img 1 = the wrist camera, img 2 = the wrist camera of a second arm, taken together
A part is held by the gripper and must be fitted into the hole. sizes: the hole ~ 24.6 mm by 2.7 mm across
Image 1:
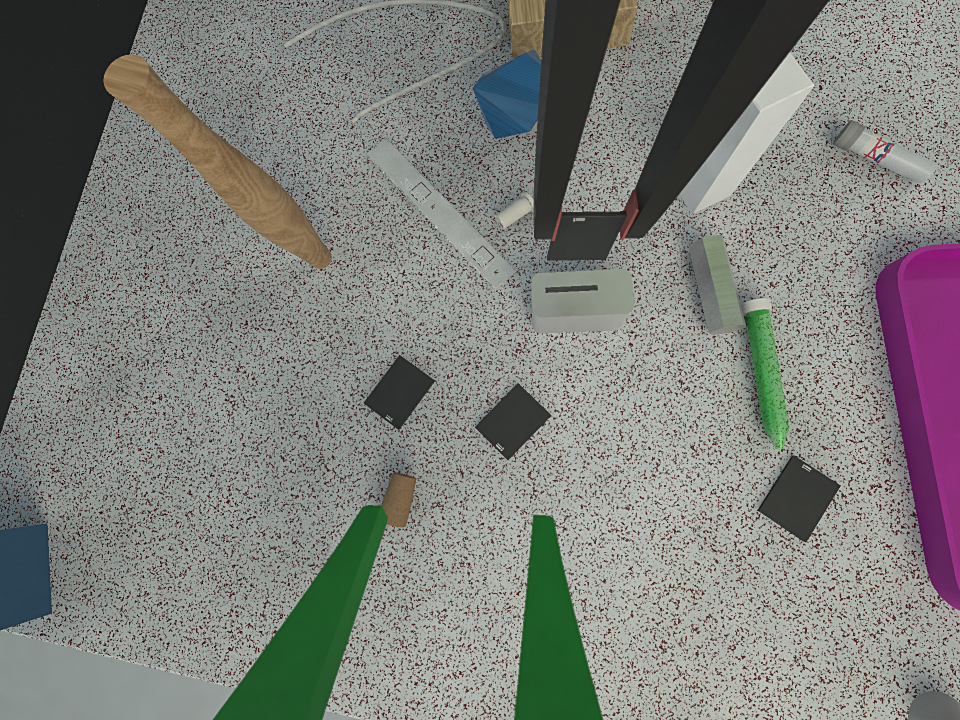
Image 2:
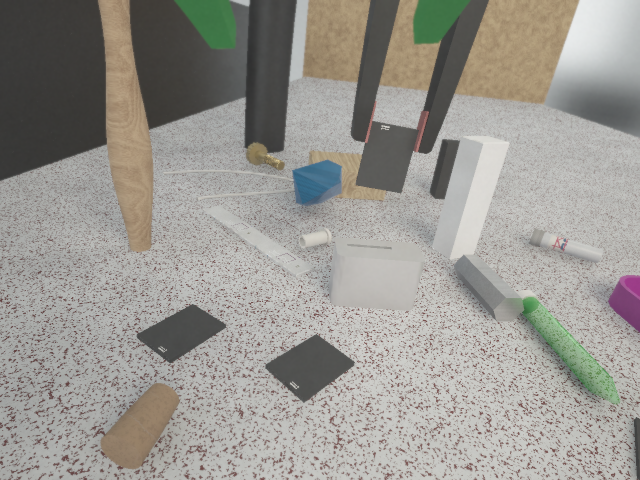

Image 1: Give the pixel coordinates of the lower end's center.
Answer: (576, 258)
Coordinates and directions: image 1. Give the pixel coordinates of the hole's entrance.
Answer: (571, 288)
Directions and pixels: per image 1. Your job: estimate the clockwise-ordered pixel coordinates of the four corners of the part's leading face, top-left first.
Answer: (546, 256), (605, 255), (605, 260), (547, 260)
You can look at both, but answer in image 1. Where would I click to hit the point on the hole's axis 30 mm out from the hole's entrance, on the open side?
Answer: (577, 264)
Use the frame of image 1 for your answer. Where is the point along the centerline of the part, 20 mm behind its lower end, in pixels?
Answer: (585, 232)
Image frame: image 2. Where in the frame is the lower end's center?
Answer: (378, 189)
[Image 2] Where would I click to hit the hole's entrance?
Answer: (369, 246)
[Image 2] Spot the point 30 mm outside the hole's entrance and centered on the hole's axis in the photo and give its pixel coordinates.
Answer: (379, 194)
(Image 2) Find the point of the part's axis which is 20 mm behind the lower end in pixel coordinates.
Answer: (388, 149)
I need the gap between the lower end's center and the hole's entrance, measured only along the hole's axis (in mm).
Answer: 32.2
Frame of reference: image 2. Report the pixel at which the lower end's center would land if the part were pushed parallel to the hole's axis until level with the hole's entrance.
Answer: (368, 244)
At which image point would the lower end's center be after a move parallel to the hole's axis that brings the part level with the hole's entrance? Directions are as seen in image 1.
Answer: (570, 284)
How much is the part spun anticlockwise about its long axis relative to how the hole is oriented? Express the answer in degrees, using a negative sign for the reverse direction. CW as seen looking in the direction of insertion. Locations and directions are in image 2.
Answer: 0
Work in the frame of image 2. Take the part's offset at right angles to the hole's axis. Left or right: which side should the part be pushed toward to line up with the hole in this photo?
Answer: right
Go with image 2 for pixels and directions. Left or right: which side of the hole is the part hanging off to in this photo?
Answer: left
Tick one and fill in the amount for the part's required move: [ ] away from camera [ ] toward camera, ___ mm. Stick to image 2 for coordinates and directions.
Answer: Toward camera, 1.9 mm
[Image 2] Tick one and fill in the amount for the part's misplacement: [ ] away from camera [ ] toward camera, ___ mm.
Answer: Away from camera, 1.9 mm
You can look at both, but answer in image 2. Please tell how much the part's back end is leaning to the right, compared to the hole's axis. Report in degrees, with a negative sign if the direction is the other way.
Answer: 4
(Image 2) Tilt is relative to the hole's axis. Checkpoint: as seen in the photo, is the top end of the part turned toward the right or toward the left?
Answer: right
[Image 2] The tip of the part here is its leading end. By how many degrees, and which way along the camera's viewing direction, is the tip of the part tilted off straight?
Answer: 6° toward the camera
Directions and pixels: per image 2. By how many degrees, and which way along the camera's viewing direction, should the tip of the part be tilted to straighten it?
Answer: 6° away from the camera
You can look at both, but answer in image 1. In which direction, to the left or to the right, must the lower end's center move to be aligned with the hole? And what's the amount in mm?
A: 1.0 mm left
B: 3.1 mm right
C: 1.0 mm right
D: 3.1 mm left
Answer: C
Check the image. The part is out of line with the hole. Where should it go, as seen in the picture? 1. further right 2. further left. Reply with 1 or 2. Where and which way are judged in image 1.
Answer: 1
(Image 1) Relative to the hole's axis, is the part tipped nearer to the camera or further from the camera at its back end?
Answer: further
